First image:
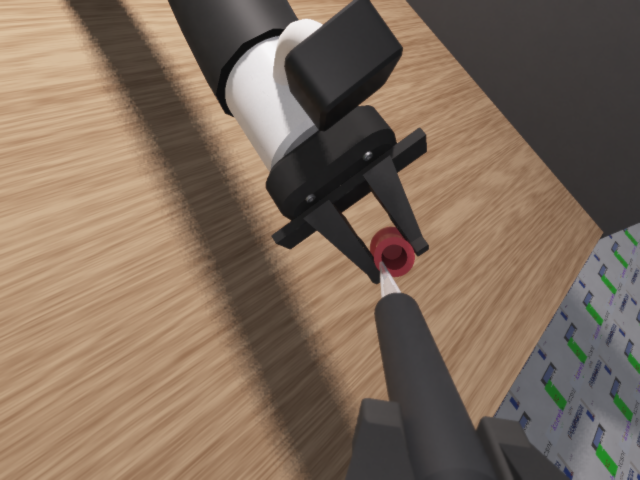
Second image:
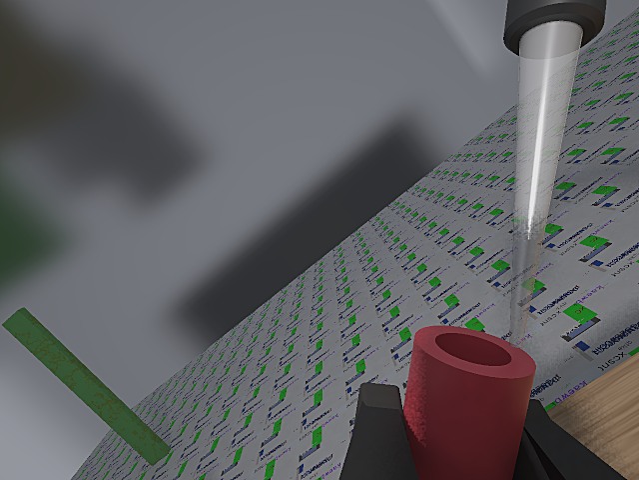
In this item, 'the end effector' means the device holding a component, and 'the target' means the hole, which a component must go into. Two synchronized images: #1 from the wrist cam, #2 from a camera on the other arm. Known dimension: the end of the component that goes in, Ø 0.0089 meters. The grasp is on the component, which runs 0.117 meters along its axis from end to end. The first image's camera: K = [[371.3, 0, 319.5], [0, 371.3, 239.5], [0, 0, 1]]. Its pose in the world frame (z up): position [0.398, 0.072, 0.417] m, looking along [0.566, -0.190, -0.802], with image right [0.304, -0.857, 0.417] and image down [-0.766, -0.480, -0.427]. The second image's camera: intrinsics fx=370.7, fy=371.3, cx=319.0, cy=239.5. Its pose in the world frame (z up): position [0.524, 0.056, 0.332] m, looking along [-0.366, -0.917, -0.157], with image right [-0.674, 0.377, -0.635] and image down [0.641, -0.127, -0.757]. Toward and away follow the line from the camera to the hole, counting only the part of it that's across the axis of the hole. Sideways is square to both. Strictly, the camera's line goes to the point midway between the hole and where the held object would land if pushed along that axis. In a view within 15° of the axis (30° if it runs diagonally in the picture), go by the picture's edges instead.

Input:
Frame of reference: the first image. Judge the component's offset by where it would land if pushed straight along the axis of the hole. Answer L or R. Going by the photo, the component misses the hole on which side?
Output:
L
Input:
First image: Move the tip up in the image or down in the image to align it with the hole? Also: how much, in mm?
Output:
up, 2.7 mm
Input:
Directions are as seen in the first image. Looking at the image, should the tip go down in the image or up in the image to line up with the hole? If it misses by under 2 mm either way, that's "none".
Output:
up
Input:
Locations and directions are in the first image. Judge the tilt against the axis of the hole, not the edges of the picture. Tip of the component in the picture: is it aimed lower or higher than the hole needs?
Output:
higher
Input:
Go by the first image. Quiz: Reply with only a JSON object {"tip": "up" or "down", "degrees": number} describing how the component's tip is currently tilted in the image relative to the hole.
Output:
{"tip": "up", "degrees": 12}
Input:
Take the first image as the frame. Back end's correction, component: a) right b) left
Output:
b
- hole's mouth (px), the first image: x=394, y=257
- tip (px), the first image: x=381, y=263
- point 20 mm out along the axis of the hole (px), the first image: x=395, y=261
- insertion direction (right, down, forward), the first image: [0.17, -0.04, 0.98]
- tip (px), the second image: x=515, y=346
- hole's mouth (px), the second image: x=472, y=348
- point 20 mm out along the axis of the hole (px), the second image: x=494, y=224
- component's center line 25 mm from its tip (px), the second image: x=533, y=190
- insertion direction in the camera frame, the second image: [-0.11, 0.98, 0.16]
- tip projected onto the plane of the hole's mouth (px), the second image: x=513, y=355
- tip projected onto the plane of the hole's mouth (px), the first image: x=381, y=263
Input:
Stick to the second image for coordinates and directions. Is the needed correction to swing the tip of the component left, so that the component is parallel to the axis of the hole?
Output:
yes
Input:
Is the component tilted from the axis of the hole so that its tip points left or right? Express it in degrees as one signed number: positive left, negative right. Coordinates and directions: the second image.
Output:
-4
